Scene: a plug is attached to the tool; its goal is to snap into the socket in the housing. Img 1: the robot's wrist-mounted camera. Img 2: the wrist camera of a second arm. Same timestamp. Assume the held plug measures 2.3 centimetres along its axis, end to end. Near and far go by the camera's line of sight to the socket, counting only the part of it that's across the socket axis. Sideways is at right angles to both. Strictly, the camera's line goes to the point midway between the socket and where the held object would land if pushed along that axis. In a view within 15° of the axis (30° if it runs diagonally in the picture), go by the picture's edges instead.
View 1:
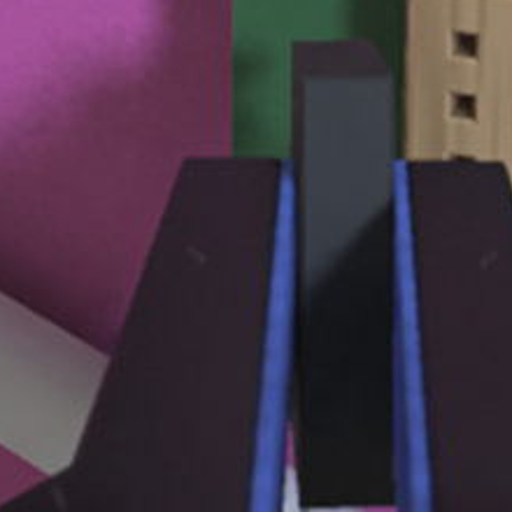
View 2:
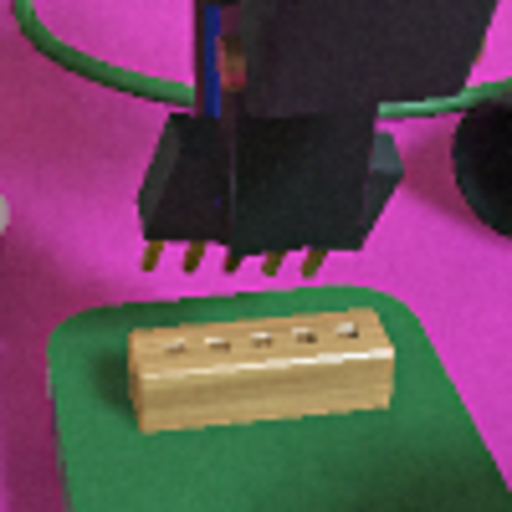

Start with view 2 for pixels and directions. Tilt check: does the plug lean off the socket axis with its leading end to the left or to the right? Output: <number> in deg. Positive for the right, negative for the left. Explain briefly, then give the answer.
Leading end at [228, 269]
10 mm back along its center line: [254, 216]
If it were straight, that would be at [230, 196]
The difference has a component of 24.6 px to the right
At about 8.69 px/mm, that's 24.6 / 8.69 = 2.8 mm
Its back end leans asin(2.8 / 10) = 16° that way, so its leading end points to the left
Final answer: -16
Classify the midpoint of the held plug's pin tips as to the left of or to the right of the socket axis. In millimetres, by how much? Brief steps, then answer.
Leading end at [228, 269], socket at [261, 340]
Gap along the axis ≈ 3.6 mm
Pushed straight in, it lands at [227, 294]
Its miss has a component of 35.0 px to the left
Scale that way ≈ 8.47 px/mm
Offset = 35.0 / 8.47 = 4.1 mm
Final answer: Left, 4.1 mm
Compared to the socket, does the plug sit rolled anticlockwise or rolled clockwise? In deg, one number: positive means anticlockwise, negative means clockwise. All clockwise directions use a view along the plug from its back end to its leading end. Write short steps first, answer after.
Across its leading end, its midline runs from [140, 265] to [312, 273]
Matched to the socket, that would run from [140, 262] to [313, 276]
So it's rolled about 2° anticlockwise
Final answer: 2
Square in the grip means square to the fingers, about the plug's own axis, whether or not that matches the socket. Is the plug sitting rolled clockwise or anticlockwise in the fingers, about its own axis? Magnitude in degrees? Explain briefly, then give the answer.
Across its leading end, its midline runs from [140, 265] to [312, 273]
Square in the fingers, that would run from [140, 264] to [312, 274]
So it's rolled about 1° anticlockwise
Final answer: Anticlockwise, 1 degree
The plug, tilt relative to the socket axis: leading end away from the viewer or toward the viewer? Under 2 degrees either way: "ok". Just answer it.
Away
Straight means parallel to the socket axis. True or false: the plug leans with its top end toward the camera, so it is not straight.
True
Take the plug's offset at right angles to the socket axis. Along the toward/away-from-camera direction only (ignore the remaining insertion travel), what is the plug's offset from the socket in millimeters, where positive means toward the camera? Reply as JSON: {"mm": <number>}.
{"mm": -9.5}
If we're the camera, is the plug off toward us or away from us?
away from us
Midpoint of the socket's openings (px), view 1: [459, 168]
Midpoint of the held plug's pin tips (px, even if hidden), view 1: [323, 192]
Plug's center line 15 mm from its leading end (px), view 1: [338, 251]
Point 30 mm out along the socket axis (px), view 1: [356, 393]
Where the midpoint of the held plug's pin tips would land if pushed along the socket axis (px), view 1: [336, 172]
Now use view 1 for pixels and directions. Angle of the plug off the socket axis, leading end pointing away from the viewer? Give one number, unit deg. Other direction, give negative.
21
